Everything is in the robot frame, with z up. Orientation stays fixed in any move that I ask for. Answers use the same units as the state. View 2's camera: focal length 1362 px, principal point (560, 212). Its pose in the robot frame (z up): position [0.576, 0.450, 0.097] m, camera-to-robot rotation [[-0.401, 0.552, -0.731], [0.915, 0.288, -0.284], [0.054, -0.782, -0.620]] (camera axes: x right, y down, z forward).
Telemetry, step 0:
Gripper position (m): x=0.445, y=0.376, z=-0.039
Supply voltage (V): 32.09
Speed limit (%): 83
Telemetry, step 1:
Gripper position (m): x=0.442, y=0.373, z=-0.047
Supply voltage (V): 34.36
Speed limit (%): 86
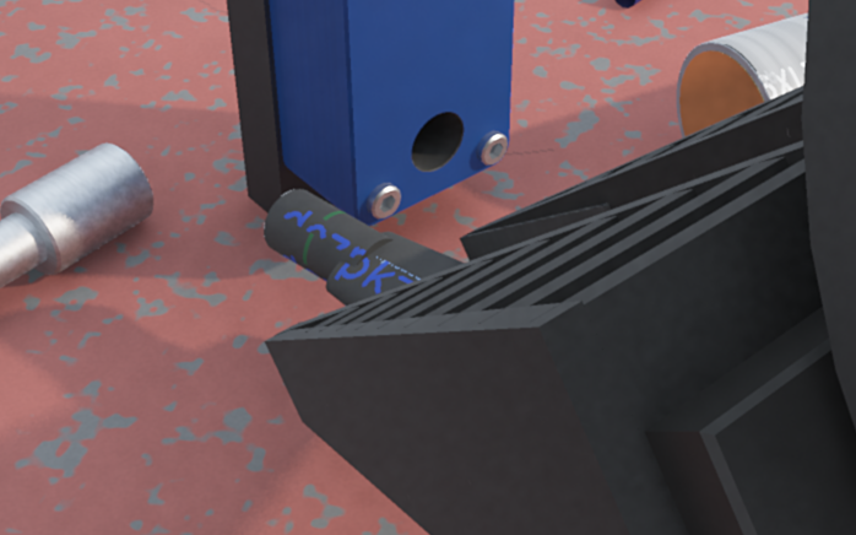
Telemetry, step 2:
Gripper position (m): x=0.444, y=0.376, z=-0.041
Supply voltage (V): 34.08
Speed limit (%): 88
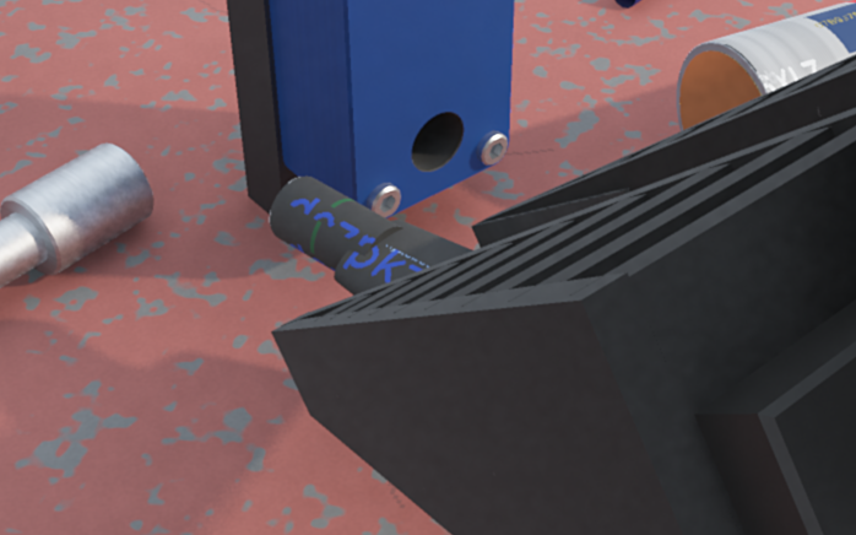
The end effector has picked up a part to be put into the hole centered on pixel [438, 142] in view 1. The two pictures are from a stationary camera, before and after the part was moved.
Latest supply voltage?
34.08 V
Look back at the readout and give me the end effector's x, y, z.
x=0.444, y=0.376, z=-0.041
